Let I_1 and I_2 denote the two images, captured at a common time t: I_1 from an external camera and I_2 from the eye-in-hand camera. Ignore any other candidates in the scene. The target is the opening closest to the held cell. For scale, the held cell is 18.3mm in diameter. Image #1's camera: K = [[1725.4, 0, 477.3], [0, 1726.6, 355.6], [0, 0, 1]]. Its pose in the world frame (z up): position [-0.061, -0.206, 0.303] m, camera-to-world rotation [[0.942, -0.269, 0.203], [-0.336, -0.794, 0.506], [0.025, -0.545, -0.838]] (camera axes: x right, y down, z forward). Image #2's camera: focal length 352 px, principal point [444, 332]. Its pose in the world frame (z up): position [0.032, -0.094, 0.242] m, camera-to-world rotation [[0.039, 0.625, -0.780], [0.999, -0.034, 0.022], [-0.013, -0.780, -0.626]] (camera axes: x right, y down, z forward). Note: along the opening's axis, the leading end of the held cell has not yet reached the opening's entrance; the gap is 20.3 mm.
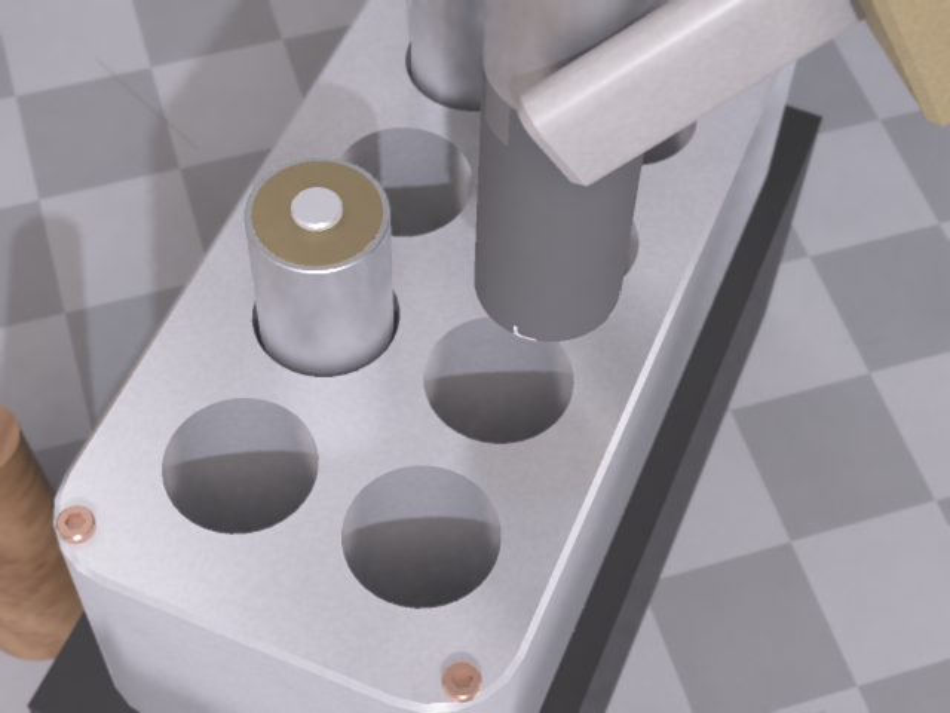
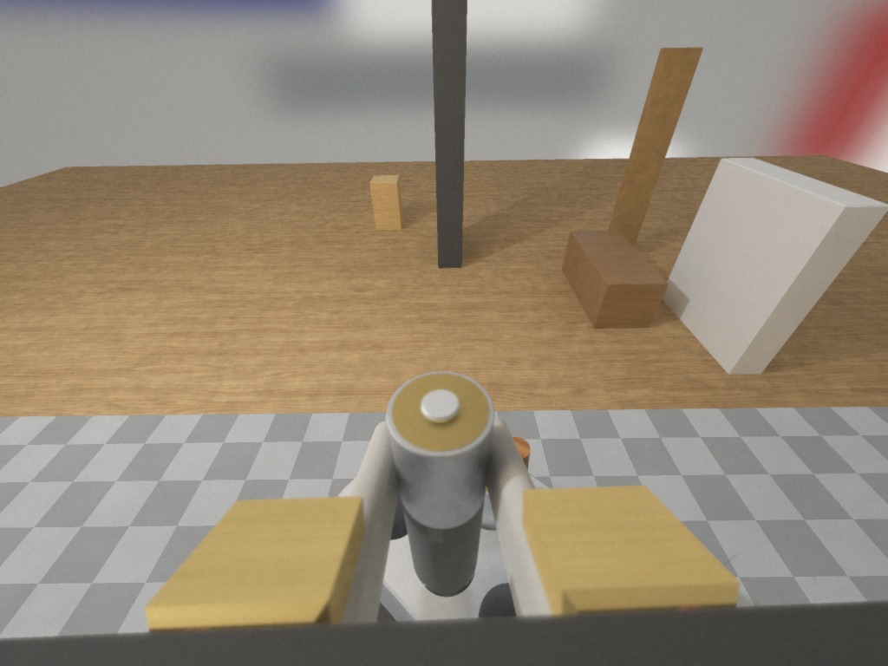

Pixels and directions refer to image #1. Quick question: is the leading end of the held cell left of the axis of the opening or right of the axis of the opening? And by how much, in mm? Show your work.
Tip at [547, 282], opening at [498, 378]
Gap along the axis ≈ 20.3 mm
Pushed straight in, it lands at [538, 370]
Its miss has a component of 39.3 px right
Scale that way ≈ 7.5 px/mm
Offset = 39.3 / 7.5 = 5.2 mm
Final answer: Right, 5.2 mm
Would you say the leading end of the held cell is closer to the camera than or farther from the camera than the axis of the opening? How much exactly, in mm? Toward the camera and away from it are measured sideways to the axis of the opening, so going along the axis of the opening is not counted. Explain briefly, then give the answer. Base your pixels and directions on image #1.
Image #1: tip at [547, 282], opening at [498, 378]
Image #2: tip at [444, 555], opening at [446, 560]
Let g be the gap along the axis, d the offset away from image #1's camera, and s the offset to the right in image #1
s ≈ 5.2 mm
In image #1 it looks 12.3 mm out along the axis: 0.53 g + 0.84 d - 0.02 s = 12.3
In image #2 it looks -0.4 mm across the axis (right is positive): 0.92 d - 0.4 s = -0.4
Solving: g = 20.5 mm, d = 1.8 mm
Final answer: Farther, 1.8 mm
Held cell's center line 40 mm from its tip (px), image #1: [570, 59]
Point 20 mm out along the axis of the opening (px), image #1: [504, 292]
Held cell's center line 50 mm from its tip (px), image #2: [442, 457]
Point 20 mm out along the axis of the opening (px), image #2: [445, 535]
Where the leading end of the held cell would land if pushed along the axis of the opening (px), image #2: [445, 580]
